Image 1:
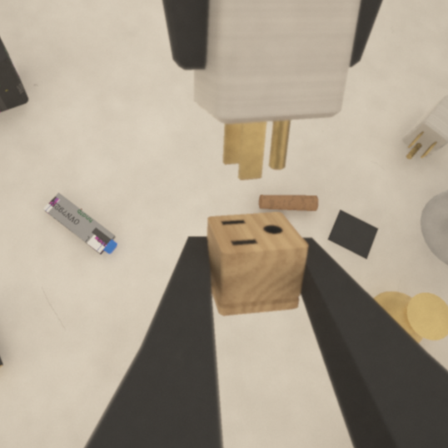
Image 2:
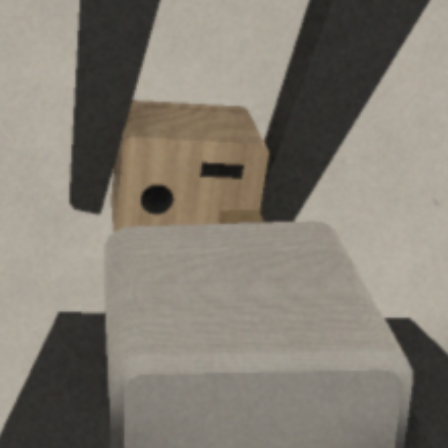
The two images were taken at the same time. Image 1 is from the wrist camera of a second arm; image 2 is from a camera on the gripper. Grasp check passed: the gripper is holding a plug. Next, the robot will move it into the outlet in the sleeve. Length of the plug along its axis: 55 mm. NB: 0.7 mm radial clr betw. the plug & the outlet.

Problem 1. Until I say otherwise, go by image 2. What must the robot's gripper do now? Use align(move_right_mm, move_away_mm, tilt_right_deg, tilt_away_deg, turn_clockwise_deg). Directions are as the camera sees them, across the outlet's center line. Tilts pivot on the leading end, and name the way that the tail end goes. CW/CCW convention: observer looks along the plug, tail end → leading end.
align(-0.6, -0.3, 0, 0, 6)
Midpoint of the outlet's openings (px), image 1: (254, 230)
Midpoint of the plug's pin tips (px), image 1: (257, 169)
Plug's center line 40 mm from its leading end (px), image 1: (271, 15)
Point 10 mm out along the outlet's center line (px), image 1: (257, 201)
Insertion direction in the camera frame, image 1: [0.00, 0.90, 0.44]
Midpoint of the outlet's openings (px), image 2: (189, 201)
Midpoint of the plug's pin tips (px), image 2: (205, 249)
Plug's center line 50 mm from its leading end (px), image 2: (251, 431)
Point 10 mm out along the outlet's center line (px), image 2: (194, 223)
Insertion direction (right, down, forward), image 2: [0.06, -0.43, 0.90]
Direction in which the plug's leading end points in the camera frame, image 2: [0.06, -0.43, 0.90]
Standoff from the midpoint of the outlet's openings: 20.2 mm
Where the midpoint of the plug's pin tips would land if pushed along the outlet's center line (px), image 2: (192, 201)
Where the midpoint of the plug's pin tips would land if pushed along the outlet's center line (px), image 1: (252, 230)
